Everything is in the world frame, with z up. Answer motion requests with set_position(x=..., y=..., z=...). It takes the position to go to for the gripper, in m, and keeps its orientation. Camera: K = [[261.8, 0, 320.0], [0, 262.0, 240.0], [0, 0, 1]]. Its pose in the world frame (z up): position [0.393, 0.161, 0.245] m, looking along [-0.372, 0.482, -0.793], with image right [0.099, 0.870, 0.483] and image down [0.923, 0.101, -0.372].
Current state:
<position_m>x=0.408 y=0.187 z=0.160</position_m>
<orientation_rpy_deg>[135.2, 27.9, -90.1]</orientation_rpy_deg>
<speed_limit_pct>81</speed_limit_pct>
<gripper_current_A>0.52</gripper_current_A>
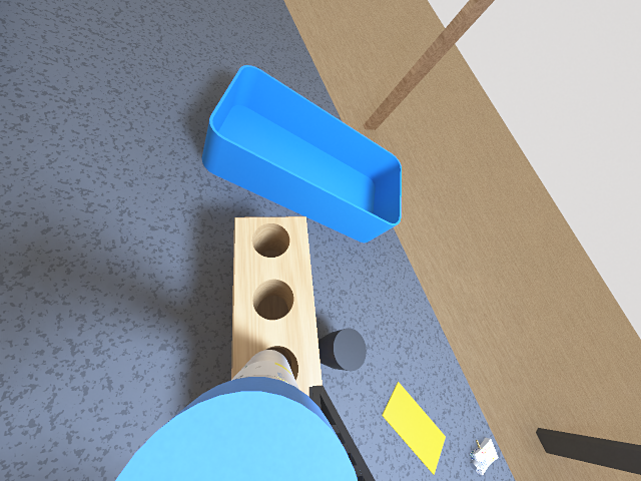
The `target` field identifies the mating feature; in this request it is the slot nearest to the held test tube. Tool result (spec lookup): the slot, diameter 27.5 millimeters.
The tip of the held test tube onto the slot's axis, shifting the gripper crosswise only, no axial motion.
set_position(x=0.407, y=0.192, z=0.162)
